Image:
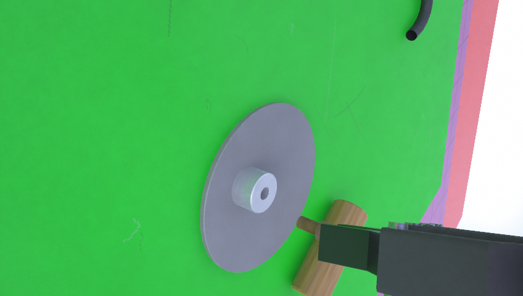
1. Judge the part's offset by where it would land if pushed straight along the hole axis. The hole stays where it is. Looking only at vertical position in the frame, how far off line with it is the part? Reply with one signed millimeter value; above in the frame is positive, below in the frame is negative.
-4.4 mm

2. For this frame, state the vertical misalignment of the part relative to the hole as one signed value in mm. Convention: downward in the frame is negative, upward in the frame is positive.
-4.4 mm

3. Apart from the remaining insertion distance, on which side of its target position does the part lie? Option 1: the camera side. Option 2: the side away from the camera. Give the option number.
2

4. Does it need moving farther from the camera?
No.

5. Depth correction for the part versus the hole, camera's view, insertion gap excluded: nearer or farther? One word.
nearer
